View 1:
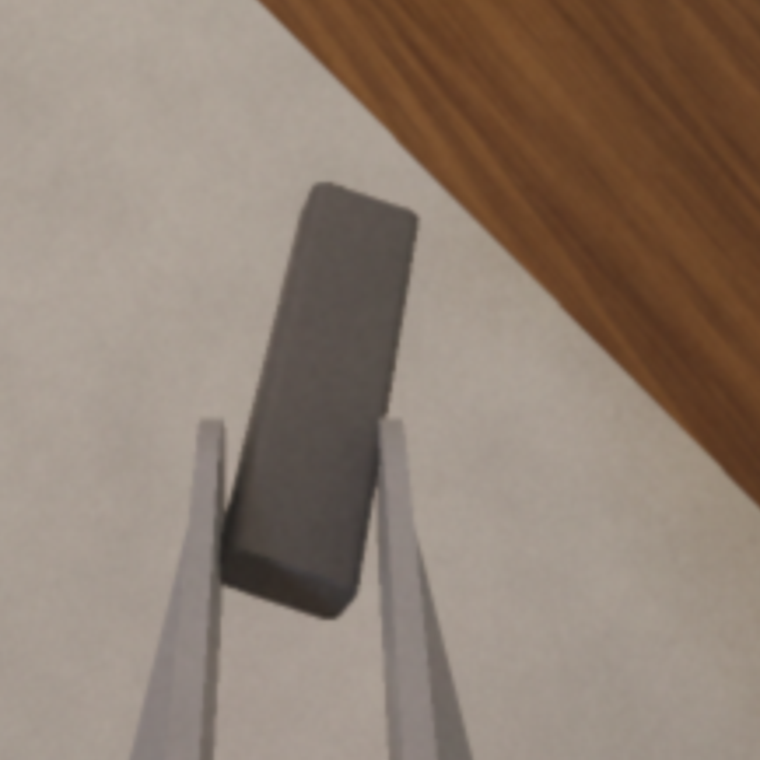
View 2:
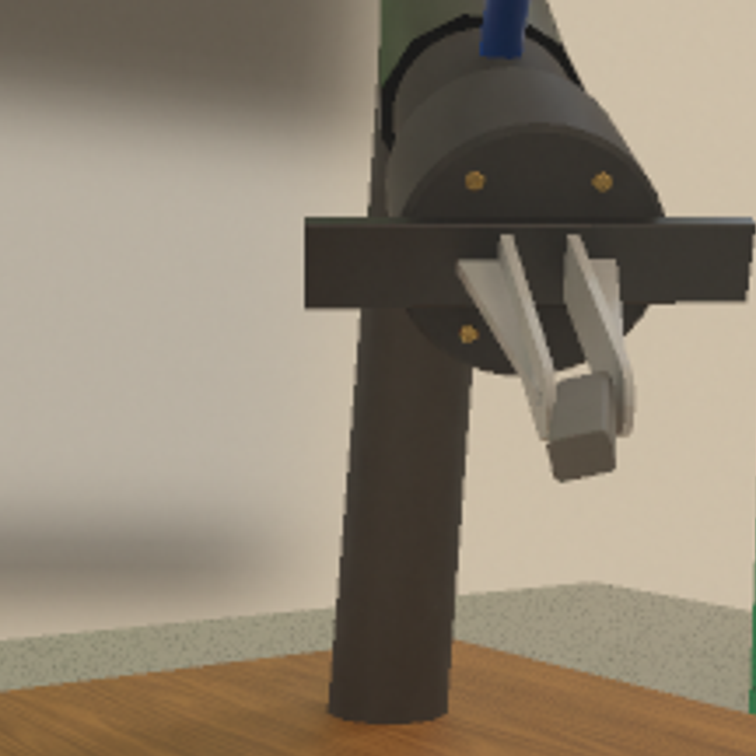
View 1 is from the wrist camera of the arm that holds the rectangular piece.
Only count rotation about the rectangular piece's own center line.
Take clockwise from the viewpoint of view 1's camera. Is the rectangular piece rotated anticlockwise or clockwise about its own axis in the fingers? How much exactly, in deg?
clockwise, 14.5 degrees
